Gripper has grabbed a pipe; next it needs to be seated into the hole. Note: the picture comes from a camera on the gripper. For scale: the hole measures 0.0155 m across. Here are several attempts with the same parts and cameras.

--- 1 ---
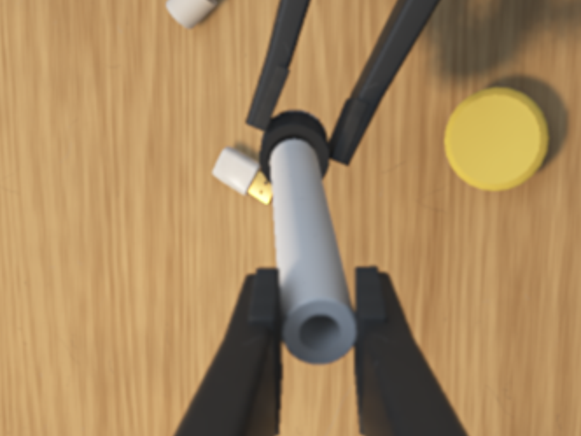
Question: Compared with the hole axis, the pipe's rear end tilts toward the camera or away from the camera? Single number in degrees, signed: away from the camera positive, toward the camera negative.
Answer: 0

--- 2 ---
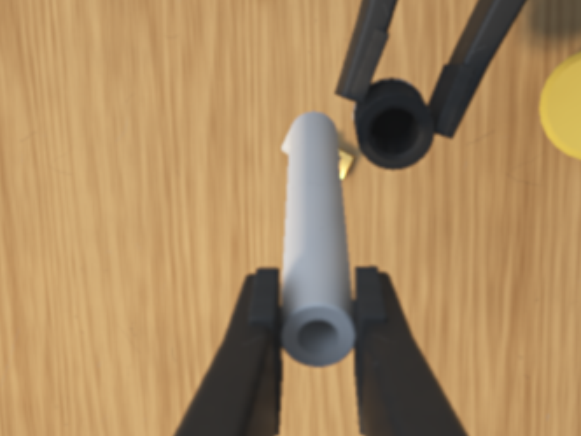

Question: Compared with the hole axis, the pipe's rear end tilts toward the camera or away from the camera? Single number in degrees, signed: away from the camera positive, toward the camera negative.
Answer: +3

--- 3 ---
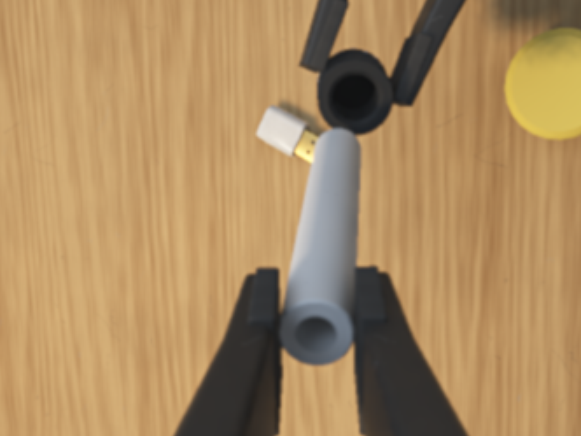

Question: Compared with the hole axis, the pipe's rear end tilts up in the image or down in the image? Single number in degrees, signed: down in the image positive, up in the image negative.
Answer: +2
